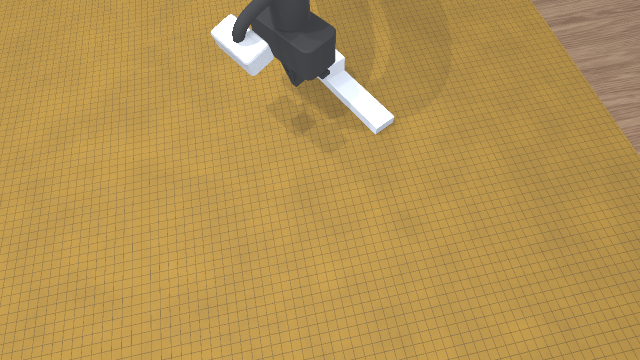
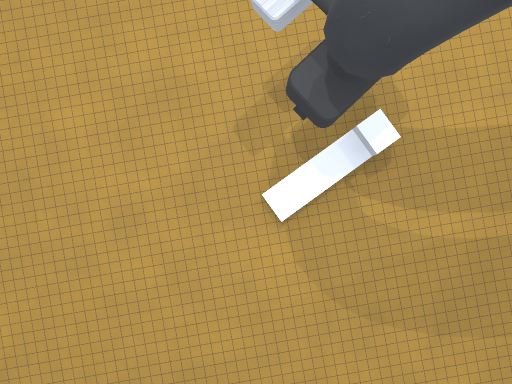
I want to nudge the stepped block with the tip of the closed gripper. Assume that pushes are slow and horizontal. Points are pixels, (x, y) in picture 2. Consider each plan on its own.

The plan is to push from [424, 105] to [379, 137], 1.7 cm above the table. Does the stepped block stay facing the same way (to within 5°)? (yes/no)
yes

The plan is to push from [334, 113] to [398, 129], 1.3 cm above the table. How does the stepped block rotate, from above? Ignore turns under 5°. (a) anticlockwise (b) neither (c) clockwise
c

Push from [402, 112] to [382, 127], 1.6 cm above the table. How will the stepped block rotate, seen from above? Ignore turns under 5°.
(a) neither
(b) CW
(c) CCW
a

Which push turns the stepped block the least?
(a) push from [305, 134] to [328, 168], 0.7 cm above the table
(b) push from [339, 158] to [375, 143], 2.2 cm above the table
(b)

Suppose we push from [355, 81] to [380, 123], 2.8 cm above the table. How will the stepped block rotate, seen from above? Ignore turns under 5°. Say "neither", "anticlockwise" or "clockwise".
clockwise

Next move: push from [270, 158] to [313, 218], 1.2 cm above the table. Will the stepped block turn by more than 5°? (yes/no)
yes
